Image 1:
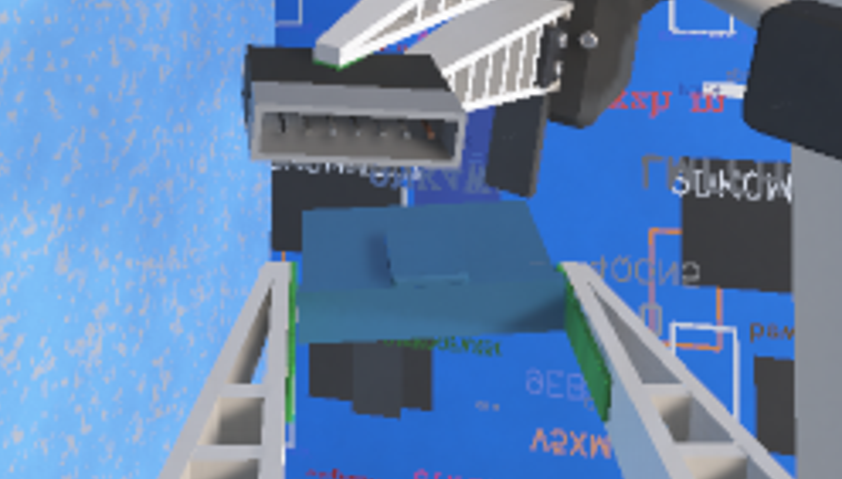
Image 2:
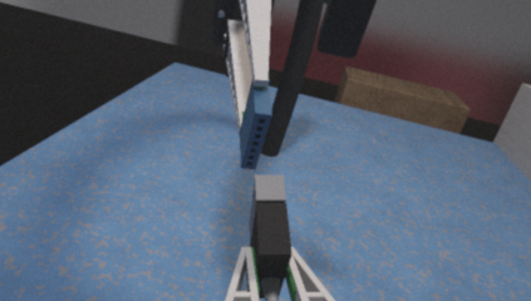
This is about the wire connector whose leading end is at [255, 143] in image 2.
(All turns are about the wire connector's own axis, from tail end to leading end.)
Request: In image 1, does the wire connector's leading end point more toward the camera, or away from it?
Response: Away
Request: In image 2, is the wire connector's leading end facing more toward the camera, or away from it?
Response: Toward
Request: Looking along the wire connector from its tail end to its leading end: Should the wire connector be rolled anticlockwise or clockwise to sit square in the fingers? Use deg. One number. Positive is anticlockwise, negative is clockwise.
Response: -3
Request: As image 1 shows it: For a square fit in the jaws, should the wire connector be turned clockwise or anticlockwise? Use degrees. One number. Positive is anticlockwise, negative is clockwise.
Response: -3
